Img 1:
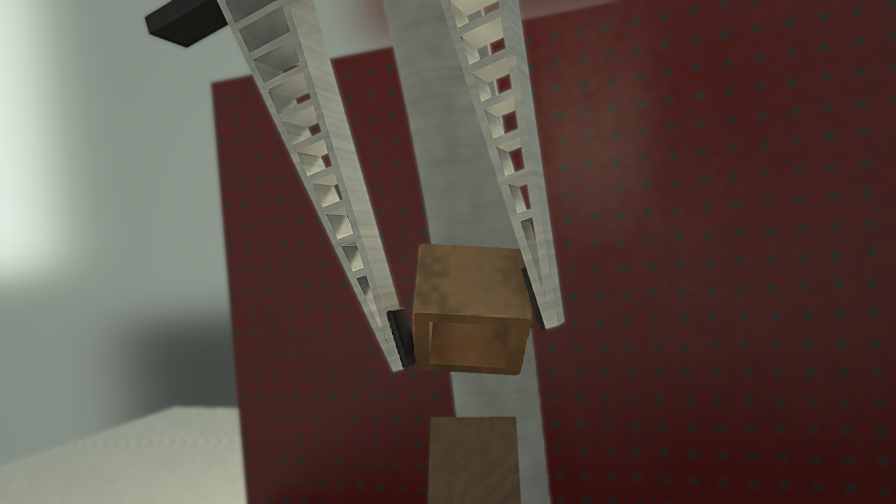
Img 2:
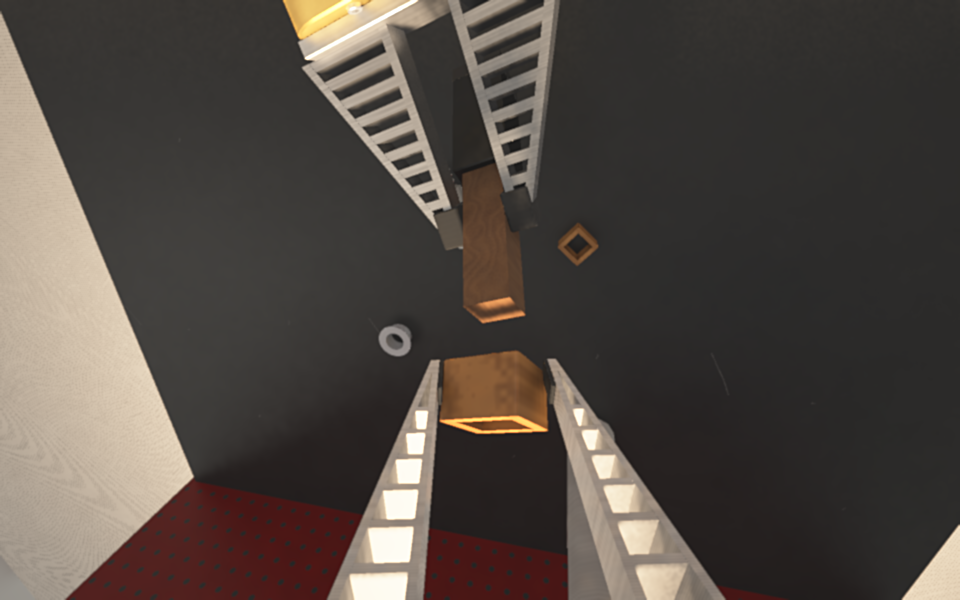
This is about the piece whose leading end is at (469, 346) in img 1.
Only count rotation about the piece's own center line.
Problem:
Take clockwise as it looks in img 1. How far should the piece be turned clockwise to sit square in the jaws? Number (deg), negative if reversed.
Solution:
-29
